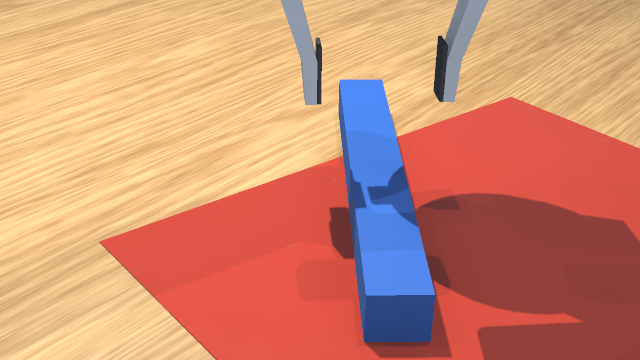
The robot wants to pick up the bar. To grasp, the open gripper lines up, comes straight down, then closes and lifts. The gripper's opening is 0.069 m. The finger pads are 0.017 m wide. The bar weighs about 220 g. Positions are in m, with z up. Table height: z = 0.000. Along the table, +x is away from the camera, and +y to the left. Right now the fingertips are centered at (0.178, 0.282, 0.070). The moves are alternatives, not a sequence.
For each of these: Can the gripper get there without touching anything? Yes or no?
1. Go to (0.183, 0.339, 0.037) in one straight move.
Yes
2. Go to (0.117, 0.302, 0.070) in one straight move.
Yes
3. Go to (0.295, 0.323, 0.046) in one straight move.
Yes
